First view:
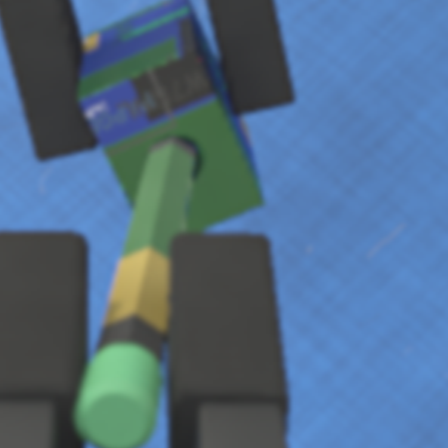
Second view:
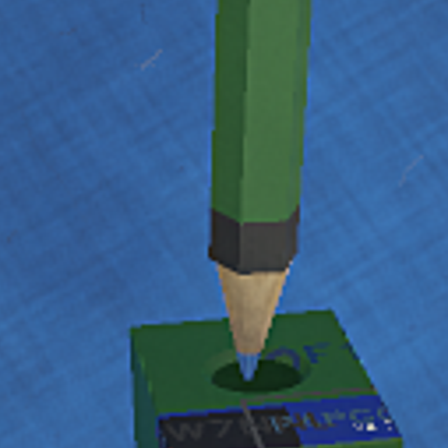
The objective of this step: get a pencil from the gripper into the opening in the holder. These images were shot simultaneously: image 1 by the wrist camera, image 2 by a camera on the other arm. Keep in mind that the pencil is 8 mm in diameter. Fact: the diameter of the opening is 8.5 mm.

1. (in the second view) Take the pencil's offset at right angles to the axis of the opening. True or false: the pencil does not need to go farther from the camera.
False
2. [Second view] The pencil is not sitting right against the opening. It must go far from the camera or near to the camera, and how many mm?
Far from the camera, by 3.9 mm.
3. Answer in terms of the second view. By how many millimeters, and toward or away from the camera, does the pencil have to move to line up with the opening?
3.9 mm away from the camera.
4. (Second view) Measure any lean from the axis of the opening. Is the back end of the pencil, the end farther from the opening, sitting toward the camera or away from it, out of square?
Toward the camera
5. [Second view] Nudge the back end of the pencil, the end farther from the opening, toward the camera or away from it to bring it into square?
Away from it
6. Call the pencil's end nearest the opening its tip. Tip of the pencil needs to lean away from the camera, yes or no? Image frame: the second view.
No
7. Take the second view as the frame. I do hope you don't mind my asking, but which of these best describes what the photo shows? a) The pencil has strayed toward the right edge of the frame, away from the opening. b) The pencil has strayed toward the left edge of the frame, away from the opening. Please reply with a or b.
b
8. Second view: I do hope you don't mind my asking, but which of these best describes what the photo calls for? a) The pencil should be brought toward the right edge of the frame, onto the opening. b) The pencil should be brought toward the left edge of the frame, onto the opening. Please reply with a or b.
a
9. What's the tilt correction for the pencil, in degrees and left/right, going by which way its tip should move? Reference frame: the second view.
3° right
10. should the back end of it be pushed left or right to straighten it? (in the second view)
left
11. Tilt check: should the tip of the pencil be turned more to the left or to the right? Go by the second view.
right
